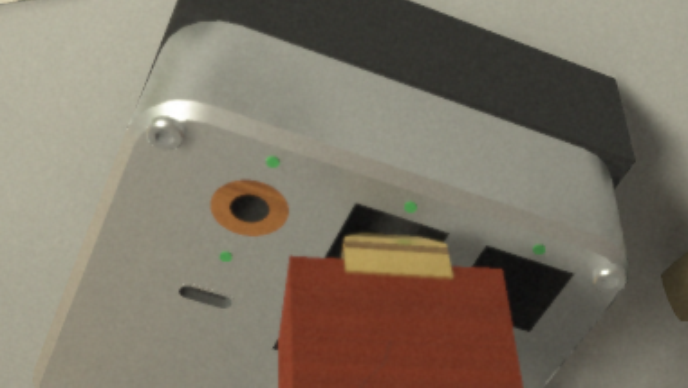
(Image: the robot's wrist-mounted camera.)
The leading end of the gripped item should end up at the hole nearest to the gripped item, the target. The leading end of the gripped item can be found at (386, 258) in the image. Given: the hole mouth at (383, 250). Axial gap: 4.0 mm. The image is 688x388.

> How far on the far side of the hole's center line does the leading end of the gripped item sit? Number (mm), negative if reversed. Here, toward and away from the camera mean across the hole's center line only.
-2.8

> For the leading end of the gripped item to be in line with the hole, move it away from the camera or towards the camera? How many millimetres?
Away, 2.8 mm

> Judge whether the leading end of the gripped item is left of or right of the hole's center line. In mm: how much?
Right, 0.5 mm

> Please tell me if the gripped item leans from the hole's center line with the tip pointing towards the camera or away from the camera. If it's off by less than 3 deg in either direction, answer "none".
Away

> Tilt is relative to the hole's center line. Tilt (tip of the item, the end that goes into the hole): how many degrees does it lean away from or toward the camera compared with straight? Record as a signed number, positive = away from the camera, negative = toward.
14.8°

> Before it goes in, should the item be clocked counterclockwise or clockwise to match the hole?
clockwise

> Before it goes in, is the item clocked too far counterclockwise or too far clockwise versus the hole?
counterclockwise

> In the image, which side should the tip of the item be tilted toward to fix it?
Right

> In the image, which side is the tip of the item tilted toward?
Left

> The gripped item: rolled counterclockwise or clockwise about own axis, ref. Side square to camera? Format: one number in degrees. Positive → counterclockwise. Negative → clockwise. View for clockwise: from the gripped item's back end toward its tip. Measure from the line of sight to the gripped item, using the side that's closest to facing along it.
-12.9
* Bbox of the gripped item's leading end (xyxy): [354, 232, 417, 284]
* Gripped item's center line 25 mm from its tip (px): (397, 375)
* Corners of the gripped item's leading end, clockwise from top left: (362, 232), (417, 236), (409, 284), (354, 281)
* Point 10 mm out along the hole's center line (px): (379, 303)
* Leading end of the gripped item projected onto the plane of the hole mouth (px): (387, 238)
